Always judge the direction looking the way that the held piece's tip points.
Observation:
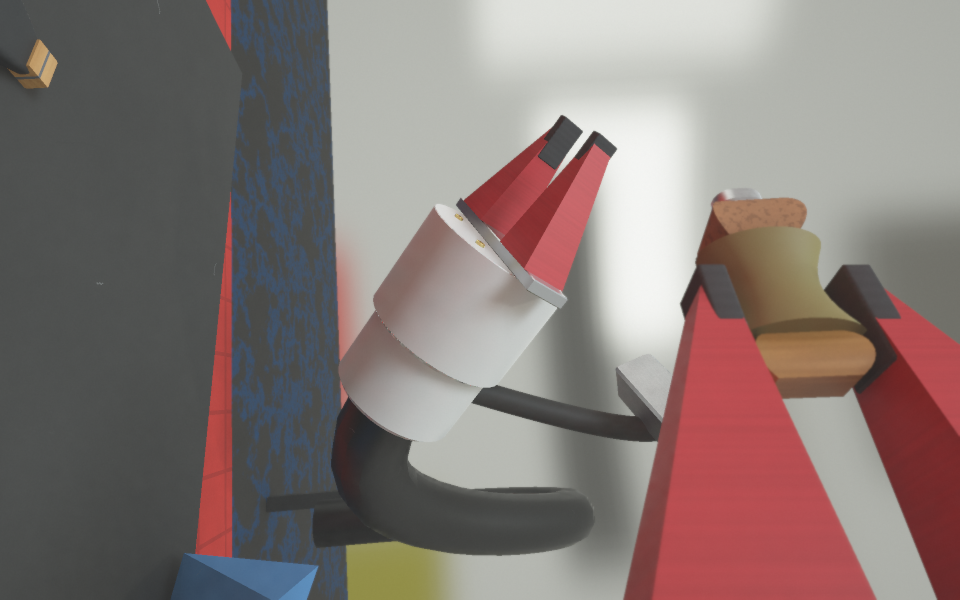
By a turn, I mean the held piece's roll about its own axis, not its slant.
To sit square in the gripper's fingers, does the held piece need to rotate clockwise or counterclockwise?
clockwise
